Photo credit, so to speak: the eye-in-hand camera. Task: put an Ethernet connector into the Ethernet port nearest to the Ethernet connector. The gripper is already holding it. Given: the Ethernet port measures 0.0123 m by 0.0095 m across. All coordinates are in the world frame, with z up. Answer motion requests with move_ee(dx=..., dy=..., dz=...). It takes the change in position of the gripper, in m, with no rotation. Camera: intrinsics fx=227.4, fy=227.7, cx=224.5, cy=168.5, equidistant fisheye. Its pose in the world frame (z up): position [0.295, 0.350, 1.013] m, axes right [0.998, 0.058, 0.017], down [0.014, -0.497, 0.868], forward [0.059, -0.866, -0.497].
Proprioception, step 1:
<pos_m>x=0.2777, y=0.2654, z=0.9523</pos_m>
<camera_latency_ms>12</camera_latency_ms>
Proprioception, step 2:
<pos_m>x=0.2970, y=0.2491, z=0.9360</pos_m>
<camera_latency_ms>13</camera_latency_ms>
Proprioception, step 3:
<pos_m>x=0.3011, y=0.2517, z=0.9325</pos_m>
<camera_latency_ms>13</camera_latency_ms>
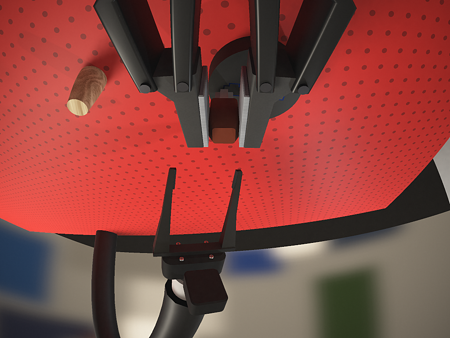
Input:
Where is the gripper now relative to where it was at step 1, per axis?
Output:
x=0.0234, y=-0.0137, z=-0.0198

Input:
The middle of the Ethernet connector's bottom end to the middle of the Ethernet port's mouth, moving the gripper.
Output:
move_ee(dx=0.0060, dy=0.0030, dz=-0.0024)
